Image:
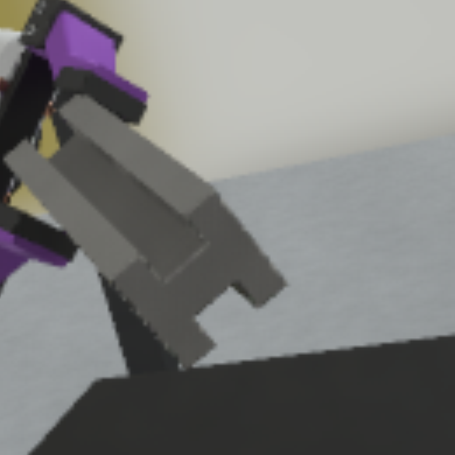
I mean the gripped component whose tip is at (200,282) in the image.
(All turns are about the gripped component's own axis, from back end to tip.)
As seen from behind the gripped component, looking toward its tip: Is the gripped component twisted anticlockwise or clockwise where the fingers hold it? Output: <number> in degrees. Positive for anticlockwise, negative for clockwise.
+21
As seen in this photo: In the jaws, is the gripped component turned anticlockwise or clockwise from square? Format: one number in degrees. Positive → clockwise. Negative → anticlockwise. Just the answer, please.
+21
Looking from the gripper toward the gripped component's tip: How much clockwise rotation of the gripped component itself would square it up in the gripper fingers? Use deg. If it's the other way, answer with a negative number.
+21
